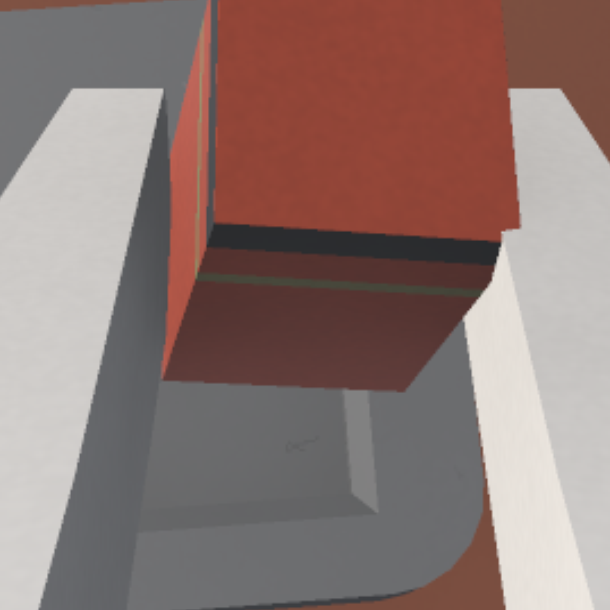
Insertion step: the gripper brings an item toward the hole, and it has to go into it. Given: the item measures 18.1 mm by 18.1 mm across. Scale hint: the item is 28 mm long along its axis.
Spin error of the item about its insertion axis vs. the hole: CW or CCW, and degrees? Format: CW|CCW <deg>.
CW 4.3

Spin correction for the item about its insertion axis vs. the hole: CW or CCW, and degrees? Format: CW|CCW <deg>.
CCW 4.3

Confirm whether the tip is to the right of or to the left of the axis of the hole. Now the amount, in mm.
right, 7 mm

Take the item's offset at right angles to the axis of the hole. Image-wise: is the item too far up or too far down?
Too far up

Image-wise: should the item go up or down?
Down

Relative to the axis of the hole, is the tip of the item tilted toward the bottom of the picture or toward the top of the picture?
down

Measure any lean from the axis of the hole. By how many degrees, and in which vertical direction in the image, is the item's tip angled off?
9.1° down

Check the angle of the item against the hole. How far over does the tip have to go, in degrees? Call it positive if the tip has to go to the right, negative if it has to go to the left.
+11.0°
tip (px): (284, 272)
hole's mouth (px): (207, 364)
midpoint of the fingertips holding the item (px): (316, 180)
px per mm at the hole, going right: 11.6
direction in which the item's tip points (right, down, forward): [-0.19, 0.46, 0.86]
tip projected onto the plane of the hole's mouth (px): (287, 317)
